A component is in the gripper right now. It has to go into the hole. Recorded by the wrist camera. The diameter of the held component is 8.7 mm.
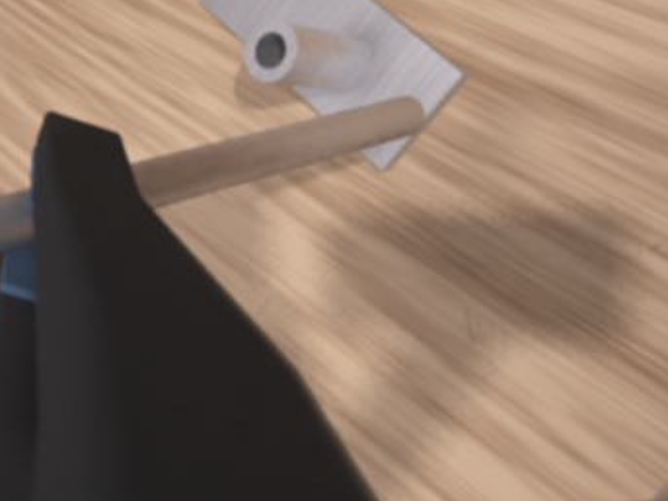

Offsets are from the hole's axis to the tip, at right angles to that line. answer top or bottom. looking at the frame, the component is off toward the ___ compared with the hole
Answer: bottom
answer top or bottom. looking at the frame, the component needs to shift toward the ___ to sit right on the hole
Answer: top
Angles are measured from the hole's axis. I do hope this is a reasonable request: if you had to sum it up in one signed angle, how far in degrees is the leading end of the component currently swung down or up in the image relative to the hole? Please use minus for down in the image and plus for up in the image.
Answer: +13°
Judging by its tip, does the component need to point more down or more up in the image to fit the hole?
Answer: down
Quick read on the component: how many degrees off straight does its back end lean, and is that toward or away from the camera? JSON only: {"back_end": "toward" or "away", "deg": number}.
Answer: {"back_end": "away", "deg": 7}
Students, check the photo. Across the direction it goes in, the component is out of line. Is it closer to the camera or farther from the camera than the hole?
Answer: Closer
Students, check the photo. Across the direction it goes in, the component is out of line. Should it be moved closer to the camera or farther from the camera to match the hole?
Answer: Farther
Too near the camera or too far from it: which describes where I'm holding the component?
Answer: Too near the camera.
